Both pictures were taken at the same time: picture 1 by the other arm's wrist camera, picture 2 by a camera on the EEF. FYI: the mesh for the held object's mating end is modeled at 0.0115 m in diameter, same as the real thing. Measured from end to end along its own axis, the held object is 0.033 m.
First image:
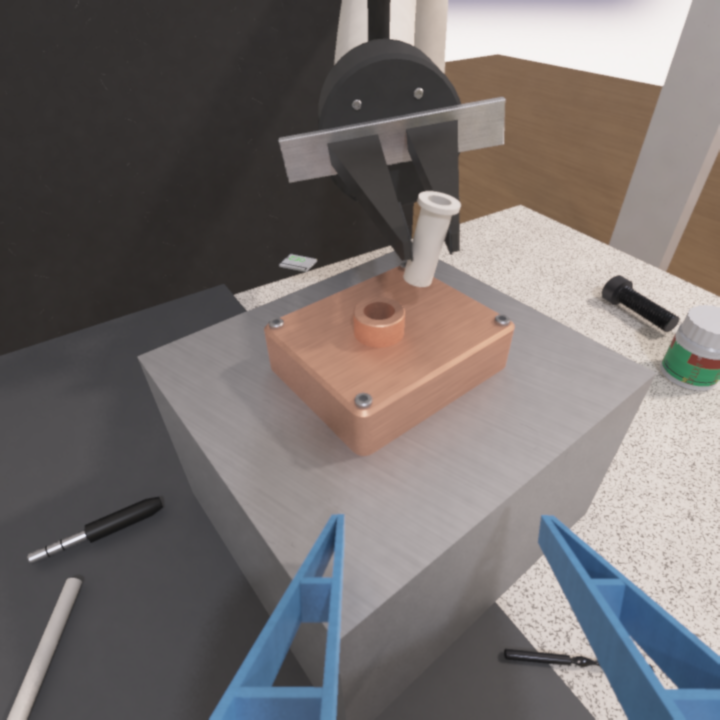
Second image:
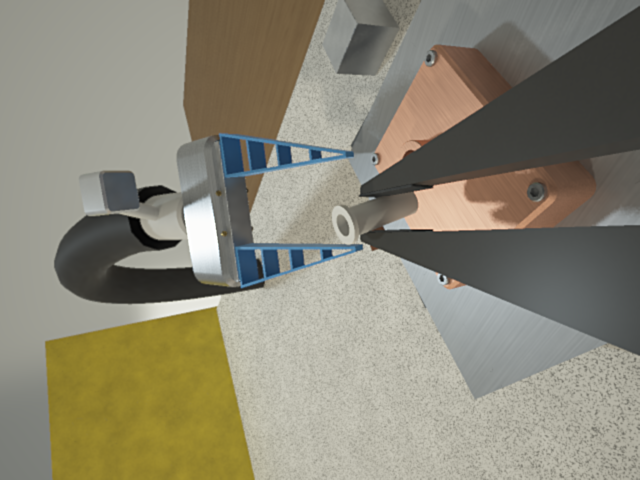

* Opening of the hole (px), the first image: [379, 310]
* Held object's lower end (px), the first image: [417, 279]
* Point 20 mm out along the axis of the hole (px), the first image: [379, 266]
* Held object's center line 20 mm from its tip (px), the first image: [430, 233]
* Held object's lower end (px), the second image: [408, 201]
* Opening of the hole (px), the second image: [410, 164]
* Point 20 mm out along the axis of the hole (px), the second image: [372, 166]
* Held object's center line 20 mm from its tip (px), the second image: [370, 215]
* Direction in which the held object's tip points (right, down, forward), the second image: [0.85, -0.32, 0.41]
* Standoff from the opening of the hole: 9.2 mm
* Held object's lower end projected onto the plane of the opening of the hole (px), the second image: [425, 199]
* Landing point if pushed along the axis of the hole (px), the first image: [416, 298]
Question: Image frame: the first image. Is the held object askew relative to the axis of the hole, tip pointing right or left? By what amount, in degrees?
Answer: Left, 11°
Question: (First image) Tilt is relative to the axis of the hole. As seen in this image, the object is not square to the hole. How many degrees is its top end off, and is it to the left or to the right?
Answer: 11 degrees, to the right
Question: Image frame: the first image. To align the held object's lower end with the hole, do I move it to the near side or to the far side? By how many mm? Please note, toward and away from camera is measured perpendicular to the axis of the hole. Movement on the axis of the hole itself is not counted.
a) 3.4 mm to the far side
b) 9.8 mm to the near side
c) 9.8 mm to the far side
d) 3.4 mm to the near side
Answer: b
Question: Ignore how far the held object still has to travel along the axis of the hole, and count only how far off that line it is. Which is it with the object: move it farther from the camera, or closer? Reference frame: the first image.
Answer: Move it closer to the camera, 9.8 mm.
